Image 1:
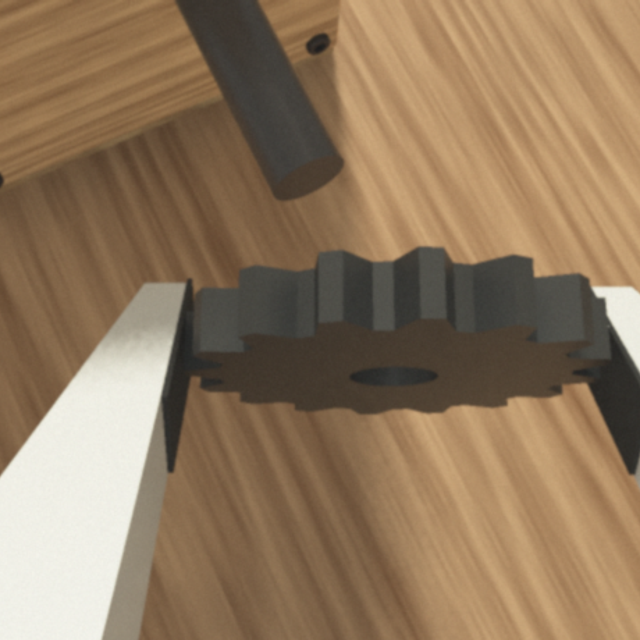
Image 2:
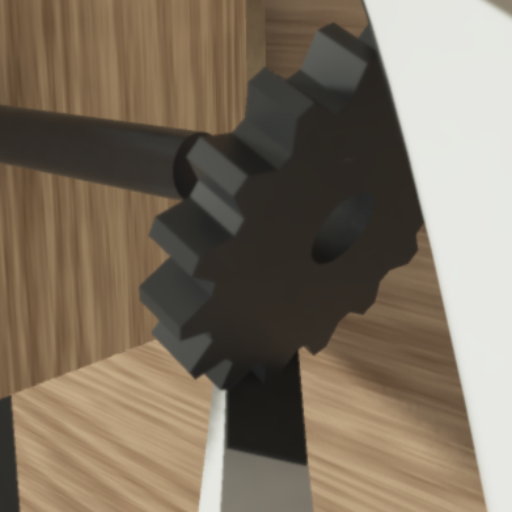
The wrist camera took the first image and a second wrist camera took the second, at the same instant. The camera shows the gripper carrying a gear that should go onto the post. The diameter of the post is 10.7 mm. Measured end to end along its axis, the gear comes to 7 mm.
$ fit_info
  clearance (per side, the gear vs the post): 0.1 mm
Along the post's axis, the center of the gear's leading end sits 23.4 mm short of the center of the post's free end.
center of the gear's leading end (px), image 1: (392, 319)
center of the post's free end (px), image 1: (309, 178)
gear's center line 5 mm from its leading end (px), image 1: (393, 358)
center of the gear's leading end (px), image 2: (301, 194)
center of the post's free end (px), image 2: (199, 167)
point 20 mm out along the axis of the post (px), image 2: (304, 186)
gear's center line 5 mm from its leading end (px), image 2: (329, 217)
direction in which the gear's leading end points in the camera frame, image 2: [-0.66, -0.55, 0.51]
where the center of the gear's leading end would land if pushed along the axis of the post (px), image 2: (175, 172)
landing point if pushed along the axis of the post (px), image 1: (310, 163)

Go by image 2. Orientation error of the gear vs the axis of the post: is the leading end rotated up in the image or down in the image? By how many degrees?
up, 25°

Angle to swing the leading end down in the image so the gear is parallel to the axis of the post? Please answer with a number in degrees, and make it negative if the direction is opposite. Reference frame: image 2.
25

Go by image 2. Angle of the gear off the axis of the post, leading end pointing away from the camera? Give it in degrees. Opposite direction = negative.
-7

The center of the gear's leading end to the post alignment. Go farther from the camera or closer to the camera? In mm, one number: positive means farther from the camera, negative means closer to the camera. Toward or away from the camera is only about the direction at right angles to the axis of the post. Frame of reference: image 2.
5

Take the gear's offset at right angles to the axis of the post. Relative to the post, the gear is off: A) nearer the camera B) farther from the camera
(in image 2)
A

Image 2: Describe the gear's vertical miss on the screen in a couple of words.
Too far down

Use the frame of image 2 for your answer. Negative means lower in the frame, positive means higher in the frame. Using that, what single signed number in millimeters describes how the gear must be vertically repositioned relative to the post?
+1 mm
